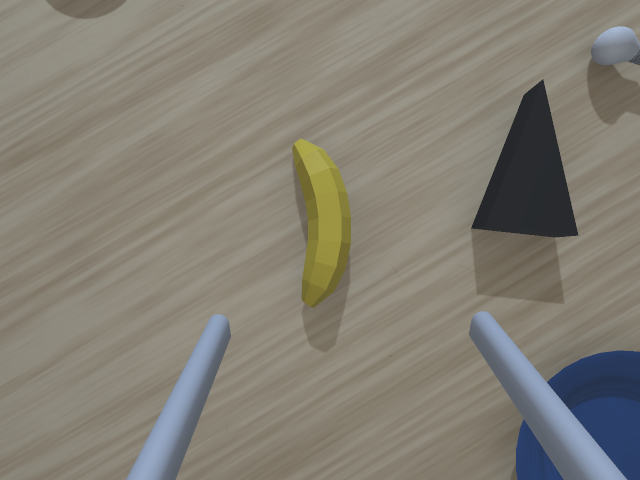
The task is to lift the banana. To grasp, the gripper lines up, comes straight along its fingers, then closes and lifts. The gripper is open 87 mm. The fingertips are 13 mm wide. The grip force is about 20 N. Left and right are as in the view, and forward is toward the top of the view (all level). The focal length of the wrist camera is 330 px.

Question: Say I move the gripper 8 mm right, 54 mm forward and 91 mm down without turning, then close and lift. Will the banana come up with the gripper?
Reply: No

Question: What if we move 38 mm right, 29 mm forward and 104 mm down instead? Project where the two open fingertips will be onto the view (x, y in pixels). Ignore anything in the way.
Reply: (328, 252) and (454, 250)

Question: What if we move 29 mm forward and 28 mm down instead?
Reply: (248, 249) and (439, 247)
